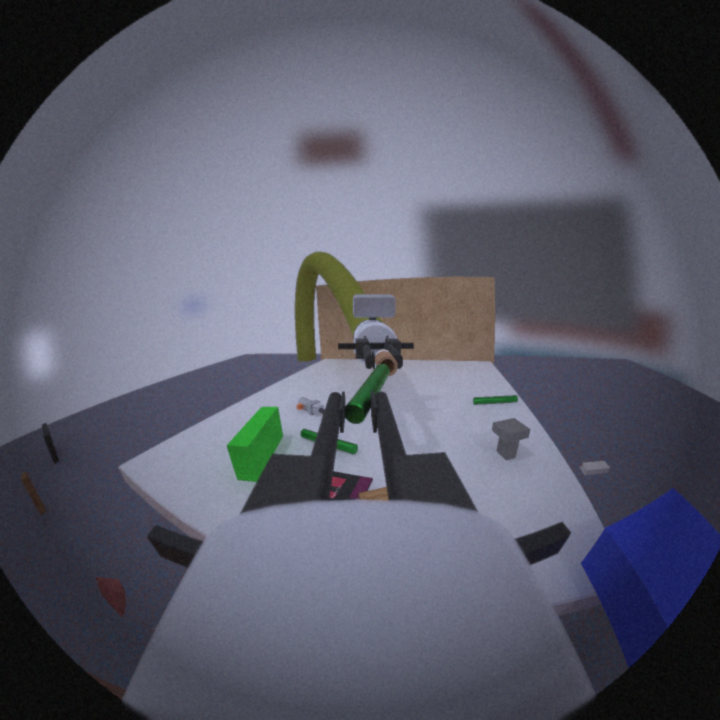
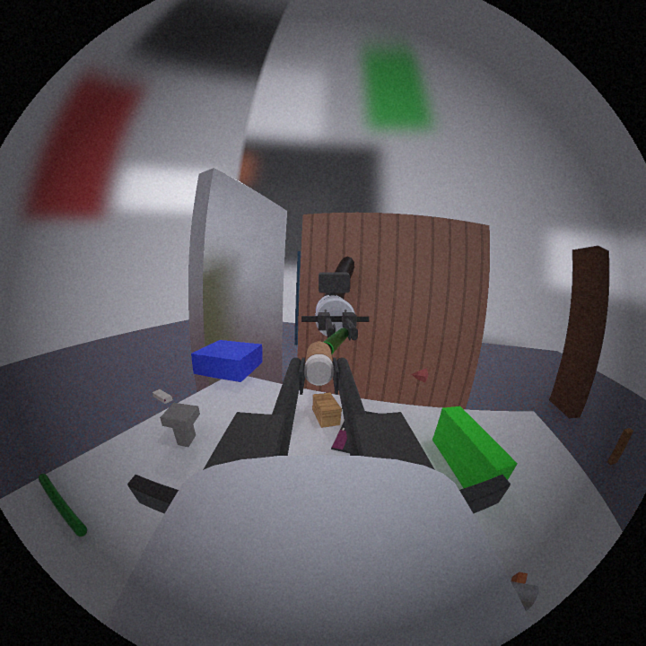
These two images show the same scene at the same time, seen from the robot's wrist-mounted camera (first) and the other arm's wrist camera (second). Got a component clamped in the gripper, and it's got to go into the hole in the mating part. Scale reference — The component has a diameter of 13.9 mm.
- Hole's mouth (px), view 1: (387, 366)
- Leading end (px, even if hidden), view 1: (382, 370)
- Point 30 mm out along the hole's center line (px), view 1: (391, 374)
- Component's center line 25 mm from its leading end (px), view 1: (376, 379)
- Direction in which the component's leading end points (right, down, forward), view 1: [0.28, -0.26, 0.92]
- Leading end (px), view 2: (325, 349)
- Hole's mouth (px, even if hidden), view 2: (318, 353)
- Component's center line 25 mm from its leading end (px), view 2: (332, 343)
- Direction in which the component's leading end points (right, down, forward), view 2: [-0.28, 0.14, -0.95]

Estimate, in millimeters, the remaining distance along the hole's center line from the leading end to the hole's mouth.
Unclear from this far: about 1 to 21 mm. A closer look would help.
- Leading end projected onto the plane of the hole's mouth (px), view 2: (326, 354)
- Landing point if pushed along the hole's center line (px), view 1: (381, 367)

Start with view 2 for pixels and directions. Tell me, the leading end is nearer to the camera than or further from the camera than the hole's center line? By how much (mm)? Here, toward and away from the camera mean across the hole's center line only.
1.3 mm further

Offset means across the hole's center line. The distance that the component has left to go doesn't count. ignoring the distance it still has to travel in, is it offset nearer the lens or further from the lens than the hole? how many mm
further from the lens, 1.3 mm

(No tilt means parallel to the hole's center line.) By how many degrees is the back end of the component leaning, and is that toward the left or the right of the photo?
16°, toward the right.

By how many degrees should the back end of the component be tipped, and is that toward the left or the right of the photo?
16°, toward the left.

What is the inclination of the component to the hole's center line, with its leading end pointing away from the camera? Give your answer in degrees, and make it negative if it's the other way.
-4

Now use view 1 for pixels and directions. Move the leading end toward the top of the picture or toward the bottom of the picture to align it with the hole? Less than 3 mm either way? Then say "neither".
neither

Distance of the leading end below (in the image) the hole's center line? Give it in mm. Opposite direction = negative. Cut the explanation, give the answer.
1.1

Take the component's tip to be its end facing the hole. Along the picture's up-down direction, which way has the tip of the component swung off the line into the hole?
Upward

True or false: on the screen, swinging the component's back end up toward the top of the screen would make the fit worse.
False
